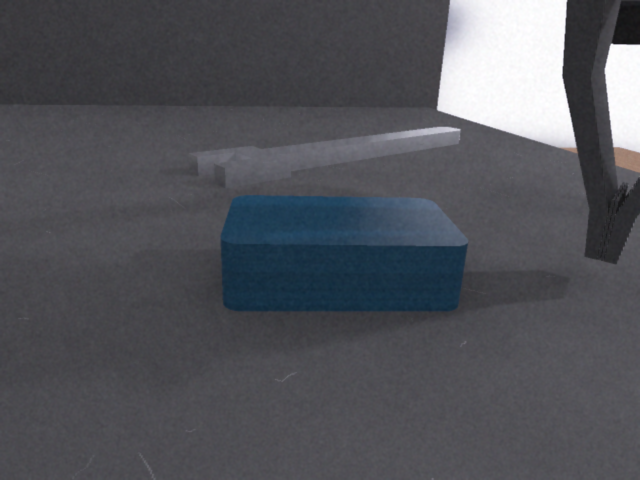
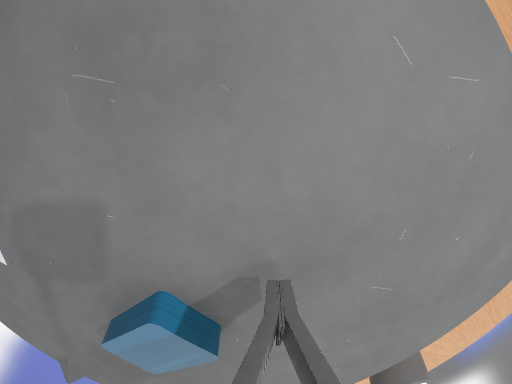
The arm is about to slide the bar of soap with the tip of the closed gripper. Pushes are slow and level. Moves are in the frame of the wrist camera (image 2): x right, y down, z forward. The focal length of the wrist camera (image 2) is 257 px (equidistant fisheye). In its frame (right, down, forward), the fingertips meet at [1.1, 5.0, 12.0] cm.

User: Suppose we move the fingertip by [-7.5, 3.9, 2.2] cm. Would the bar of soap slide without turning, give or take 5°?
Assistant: No.
